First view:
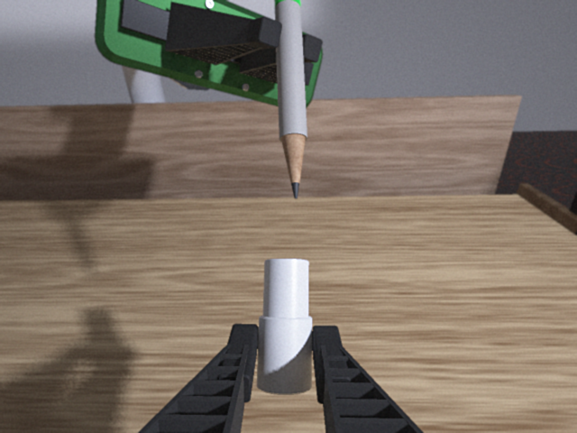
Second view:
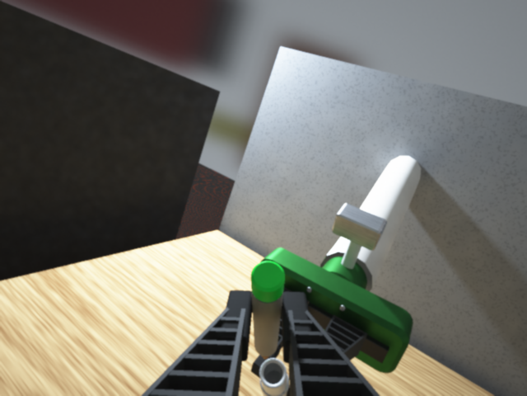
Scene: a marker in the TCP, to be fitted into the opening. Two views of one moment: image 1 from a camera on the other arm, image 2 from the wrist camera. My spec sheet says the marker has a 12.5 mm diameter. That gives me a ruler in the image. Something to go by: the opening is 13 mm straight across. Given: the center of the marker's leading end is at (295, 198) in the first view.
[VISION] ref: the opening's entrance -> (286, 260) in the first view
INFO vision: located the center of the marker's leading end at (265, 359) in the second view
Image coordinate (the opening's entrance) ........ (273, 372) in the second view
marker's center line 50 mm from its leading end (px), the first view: (291, 91)
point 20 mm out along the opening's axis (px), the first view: (287, 213)
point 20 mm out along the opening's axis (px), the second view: (271, 364)
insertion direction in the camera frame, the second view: [0.07, 0.67, 0.74]
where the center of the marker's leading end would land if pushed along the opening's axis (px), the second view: (267, 371)
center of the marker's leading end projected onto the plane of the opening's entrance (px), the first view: (295, 261)
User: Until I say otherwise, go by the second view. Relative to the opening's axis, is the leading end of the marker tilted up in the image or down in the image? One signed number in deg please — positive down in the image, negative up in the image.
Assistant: 0.0
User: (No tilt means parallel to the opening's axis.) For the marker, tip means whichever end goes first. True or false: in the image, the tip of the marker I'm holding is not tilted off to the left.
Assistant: False
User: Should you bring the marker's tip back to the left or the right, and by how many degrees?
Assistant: The right, 3.9°
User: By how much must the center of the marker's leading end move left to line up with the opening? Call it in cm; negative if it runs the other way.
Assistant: -0.35
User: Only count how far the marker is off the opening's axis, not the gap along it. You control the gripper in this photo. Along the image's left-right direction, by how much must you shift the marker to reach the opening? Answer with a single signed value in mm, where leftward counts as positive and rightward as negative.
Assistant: -3.5 mm
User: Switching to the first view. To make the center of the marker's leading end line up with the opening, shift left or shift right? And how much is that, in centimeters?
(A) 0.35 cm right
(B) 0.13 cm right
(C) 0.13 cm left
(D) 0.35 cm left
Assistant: D
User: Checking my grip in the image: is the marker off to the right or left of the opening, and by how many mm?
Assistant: Right, 3.5 mm
